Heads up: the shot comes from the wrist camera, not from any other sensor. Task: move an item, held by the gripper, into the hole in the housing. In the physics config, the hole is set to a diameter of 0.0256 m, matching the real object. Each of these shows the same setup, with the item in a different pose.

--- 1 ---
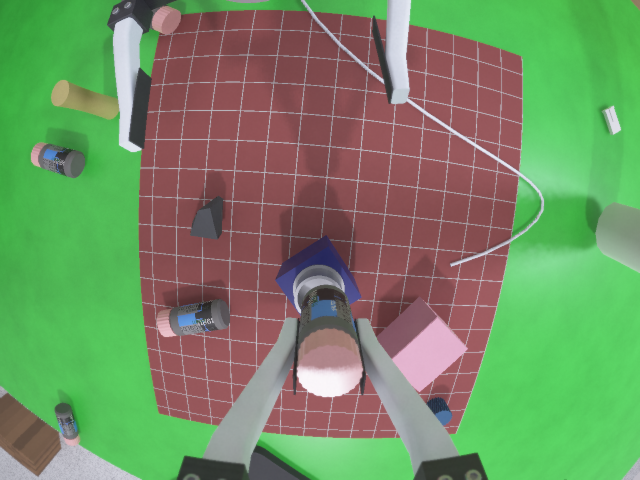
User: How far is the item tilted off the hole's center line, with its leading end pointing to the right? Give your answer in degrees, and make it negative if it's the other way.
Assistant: 0.0
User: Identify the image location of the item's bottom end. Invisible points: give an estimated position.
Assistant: [325, 305]

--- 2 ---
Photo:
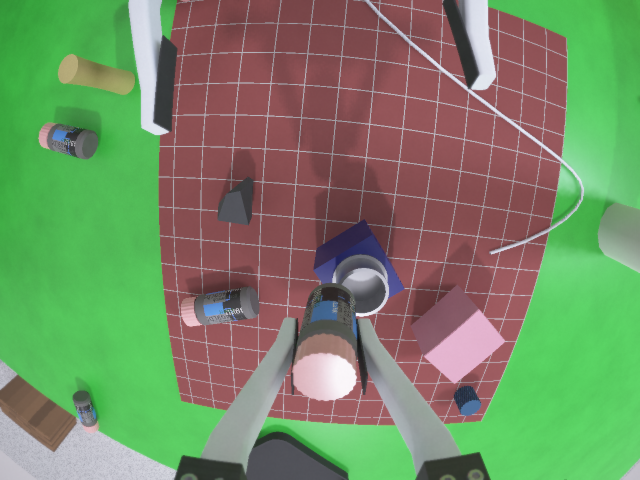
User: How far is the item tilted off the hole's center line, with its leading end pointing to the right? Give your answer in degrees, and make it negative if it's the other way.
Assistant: 2.8
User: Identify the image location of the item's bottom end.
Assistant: [331, 302]

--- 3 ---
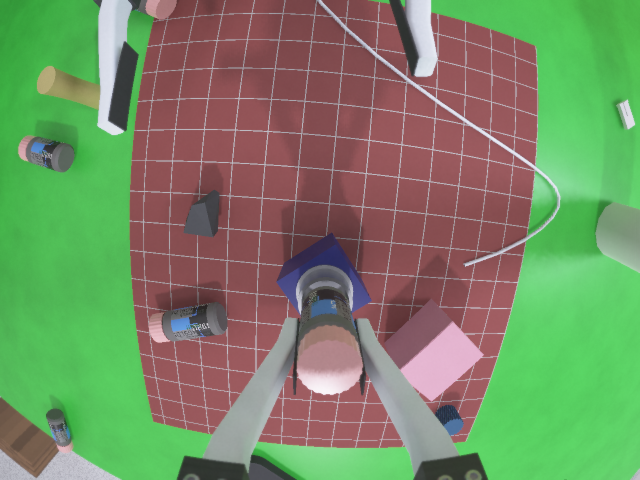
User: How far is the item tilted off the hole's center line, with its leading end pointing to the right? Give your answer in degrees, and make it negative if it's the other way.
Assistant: 0.0
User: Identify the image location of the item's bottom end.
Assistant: [325, 307]

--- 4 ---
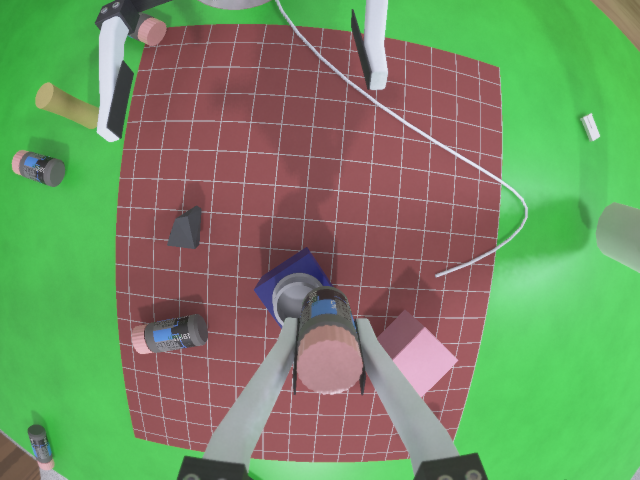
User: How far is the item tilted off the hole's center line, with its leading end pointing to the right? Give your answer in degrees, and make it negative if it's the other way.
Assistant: 4.0
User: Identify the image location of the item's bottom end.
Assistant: [325, 307]

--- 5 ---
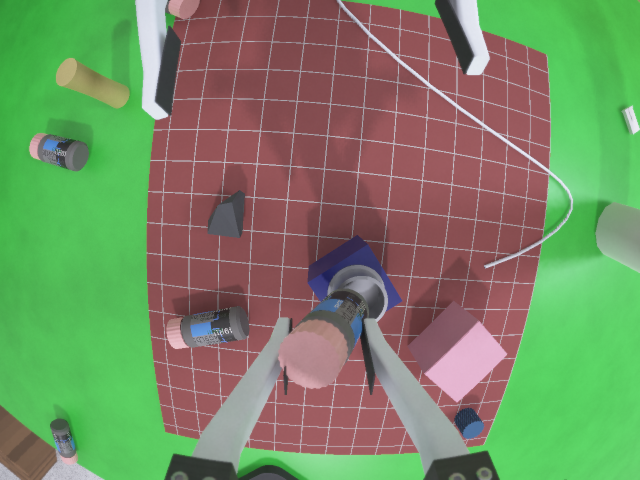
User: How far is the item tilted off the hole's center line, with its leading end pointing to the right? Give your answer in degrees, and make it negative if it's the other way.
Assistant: 16.9
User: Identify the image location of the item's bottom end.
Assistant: [346, 310]

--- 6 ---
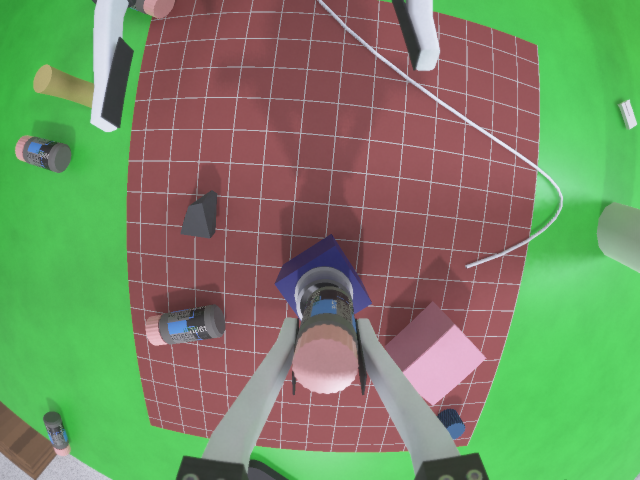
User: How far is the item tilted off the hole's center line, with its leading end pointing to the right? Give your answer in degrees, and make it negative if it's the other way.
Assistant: 3.7
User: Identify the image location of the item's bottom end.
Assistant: [329, 307]

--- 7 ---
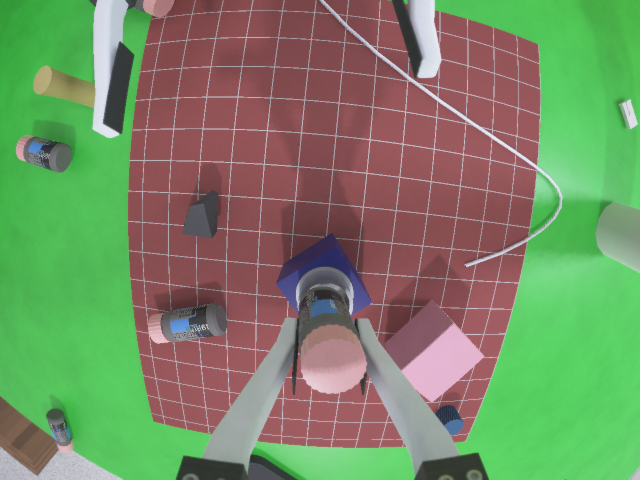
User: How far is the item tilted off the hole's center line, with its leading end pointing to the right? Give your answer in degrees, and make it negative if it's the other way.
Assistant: -3.4
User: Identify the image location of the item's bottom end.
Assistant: [321, 307]

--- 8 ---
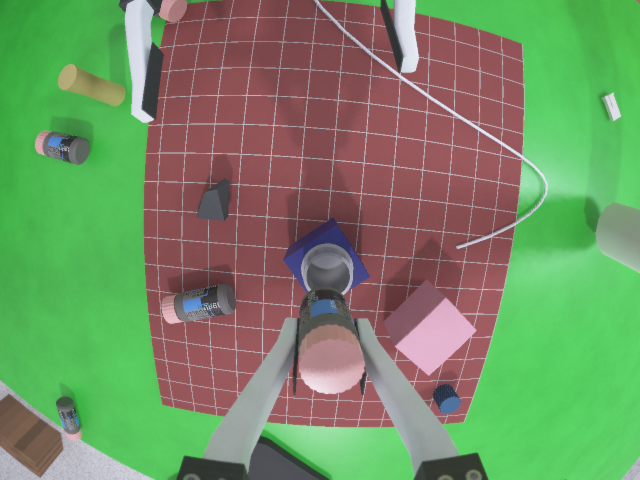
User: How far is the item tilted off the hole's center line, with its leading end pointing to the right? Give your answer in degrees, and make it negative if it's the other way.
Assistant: -1.8
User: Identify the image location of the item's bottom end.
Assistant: [323, 307]
